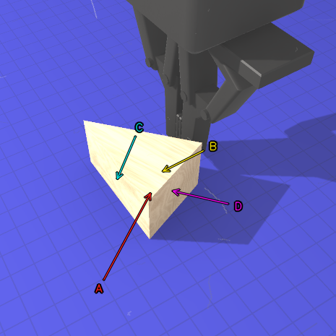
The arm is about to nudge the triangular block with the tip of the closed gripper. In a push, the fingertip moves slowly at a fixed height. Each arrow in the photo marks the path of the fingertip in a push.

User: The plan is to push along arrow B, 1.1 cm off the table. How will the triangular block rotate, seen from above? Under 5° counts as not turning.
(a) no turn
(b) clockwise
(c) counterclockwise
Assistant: b
